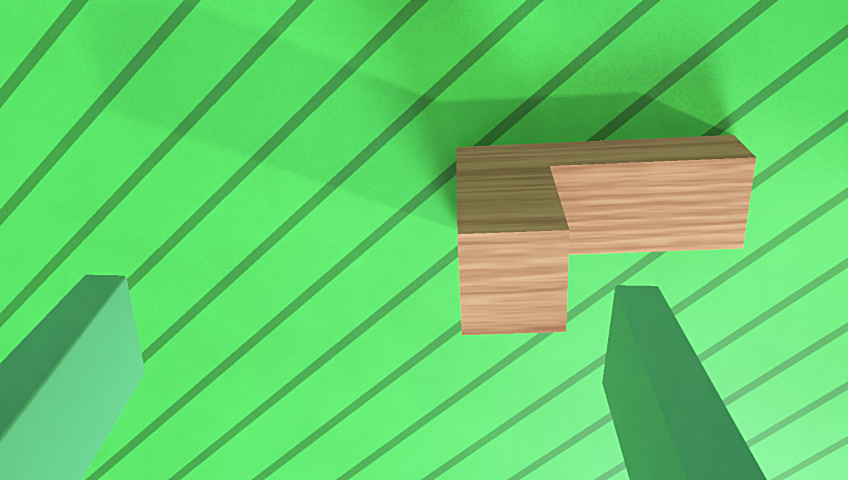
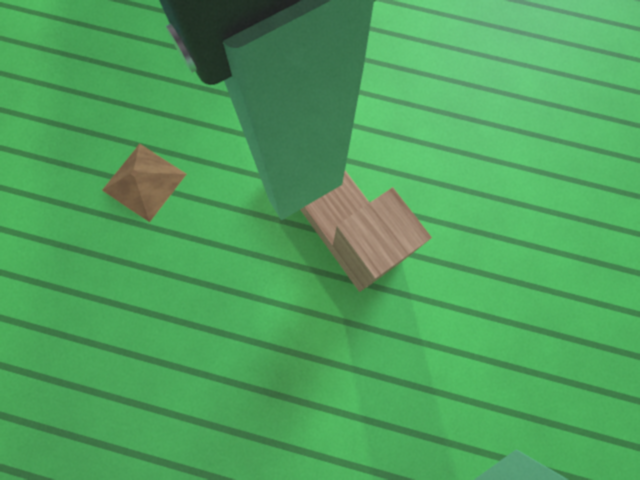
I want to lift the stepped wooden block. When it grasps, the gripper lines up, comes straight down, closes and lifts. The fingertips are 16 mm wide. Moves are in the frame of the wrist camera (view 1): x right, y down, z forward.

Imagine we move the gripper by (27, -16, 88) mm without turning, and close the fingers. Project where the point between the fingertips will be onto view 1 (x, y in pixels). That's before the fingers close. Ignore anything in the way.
(503, 223)

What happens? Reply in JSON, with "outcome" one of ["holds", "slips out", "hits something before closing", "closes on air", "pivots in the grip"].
{"outcome": "holds"}
